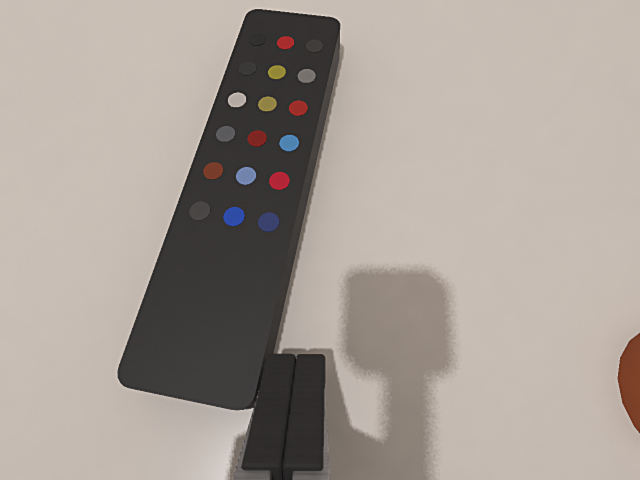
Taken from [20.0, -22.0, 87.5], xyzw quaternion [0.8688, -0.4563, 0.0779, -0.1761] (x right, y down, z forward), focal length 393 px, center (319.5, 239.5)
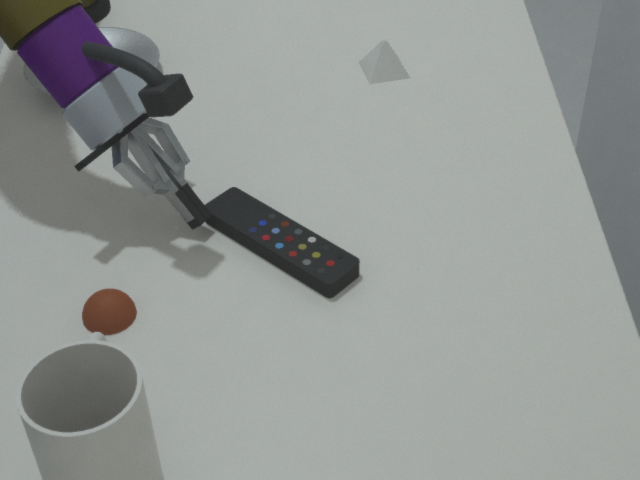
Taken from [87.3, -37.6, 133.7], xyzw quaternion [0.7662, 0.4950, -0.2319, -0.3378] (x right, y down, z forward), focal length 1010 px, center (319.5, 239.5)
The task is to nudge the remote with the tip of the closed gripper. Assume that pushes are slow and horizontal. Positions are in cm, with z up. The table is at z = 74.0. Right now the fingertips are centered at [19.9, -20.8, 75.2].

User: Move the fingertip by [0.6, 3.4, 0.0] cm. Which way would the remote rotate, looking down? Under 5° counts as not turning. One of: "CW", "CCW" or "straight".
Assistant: CW

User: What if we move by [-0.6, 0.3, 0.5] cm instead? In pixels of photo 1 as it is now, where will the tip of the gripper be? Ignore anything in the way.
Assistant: [274, 384]
